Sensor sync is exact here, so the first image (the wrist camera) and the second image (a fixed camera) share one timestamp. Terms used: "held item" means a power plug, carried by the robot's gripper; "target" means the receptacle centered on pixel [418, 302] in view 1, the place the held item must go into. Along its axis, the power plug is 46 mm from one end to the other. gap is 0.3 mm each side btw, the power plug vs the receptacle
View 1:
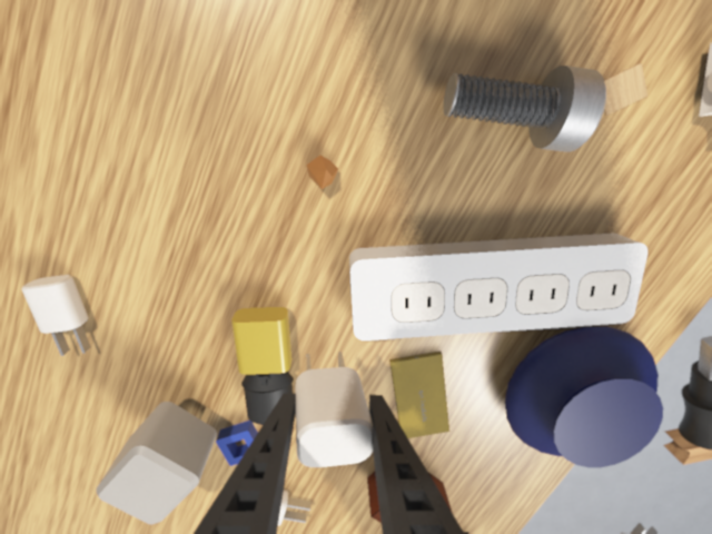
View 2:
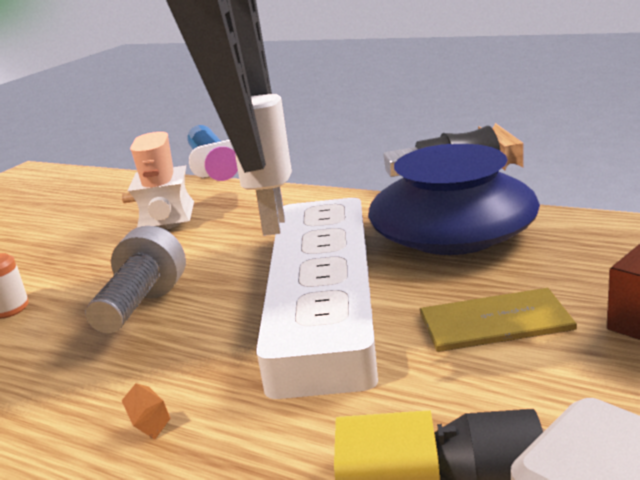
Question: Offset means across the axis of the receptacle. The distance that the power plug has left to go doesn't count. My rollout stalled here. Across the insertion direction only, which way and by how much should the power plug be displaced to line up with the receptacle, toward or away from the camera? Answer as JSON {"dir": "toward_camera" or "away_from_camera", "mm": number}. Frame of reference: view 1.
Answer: {"dir": "away_from_camera", "mm": 17.3}

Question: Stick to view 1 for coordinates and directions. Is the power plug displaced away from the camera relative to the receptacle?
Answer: No

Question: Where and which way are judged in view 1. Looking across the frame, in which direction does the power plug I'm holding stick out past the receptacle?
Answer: To the left.

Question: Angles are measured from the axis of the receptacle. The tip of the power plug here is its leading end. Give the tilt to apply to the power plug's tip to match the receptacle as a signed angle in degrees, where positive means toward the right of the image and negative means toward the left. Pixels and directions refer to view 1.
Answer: +6°

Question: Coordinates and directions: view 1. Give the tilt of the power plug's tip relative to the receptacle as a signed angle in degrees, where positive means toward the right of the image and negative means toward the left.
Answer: -6°
